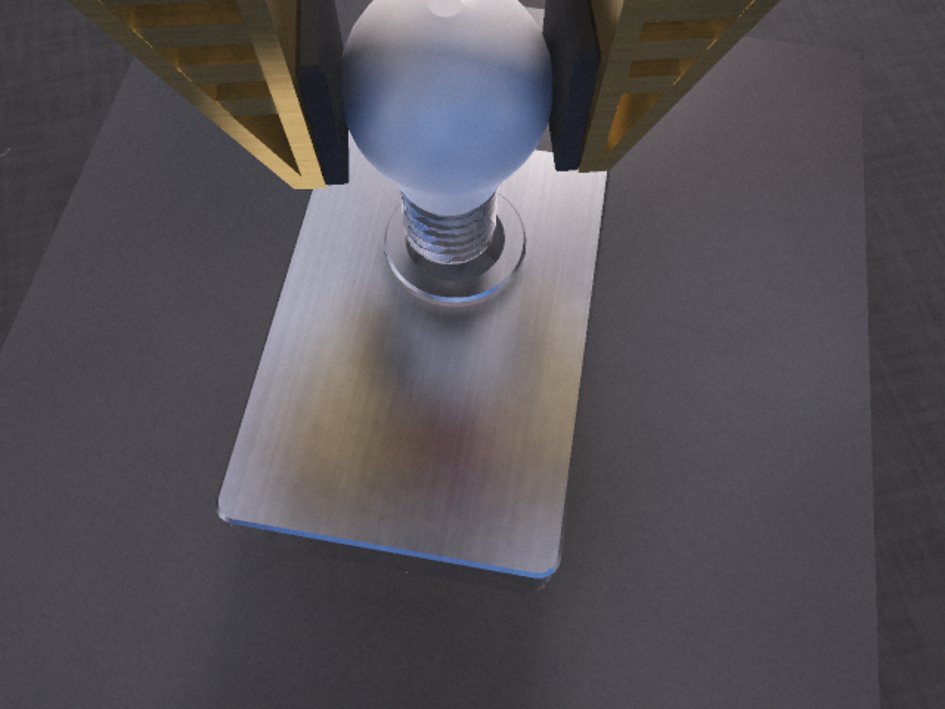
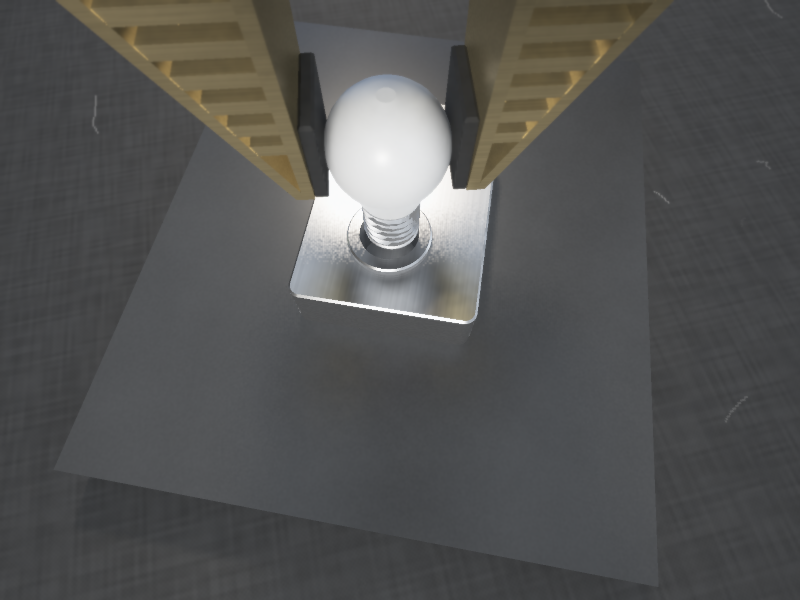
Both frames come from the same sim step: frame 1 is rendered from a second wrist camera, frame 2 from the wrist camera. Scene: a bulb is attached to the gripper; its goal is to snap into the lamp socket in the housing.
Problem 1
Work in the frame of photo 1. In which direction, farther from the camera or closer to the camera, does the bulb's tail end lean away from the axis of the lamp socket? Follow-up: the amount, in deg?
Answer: 0.0°
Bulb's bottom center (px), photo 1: [450, 227]
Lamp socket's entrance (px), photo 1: [455, 237]
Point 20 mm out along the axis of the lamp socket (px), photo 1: [453, 139]
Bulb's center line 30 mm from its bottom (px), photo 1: [446, 55]
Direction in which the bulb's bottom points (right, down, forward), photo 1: [-0.01, 0.40, 0.92]
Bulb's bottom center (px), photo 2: [392, 226]
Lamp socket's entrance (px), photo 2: [389, 232]
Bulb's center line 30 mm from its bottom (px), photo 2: [387, 125]
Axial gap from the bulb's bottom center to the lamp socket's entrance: 0.24 cm
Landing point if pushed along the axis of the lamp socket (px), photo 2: [392, 232]
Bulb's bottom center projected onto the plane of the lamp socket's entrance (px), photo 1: [450, 237]
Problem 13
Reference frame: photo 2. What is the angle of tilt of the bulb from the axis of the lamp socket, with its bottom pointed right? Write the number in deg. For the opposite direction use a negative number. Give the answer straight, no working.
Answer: 0.2
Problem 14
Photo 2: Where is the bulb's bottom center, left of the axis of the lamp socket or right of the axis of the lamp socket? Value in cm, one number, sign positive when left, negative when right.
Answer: -0.06
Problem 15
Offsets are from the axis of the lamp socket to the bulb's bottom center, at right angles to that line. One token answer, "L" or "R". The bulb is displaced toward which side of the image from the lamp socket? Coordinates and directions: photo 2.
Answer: R
